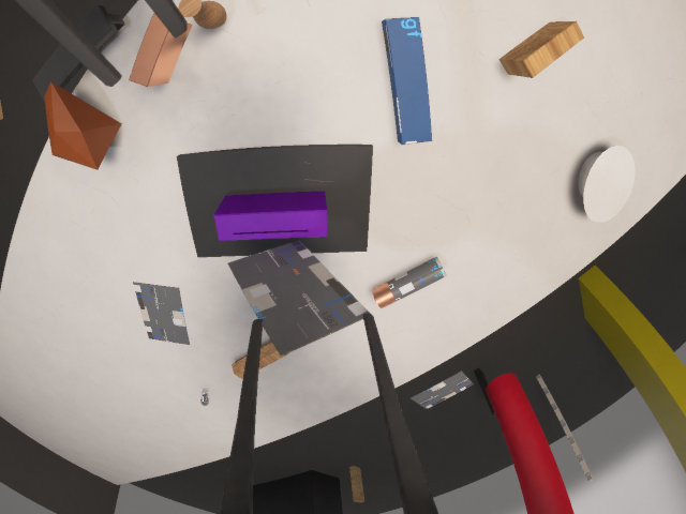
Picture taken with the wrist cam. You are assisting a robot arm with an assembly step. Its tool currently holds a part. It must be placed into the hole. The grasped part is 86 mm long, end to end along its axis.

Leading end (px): (264, 251)
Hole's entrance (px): (270, 232)
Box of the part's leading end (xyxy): [229, 240, 297, 263]
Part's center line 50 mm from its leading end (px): (296, 293)
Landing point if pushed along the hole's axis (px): (266, 242)
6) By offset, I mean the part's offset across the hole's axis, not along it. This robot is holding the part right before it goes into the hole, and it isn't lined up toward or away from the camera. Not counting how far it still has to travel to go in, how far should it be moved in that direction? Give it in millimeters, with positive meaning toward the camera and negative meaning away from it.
+9 mm
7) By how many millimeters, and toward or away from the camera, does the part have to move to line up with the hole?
9 mm toward the camera.
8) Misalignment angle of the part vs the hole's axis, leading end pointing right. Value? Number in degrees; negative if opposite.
-28
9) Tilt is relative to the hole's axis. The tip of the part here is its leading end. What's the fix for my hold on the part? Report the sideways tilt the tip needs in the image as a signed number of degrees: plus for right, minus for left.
28°
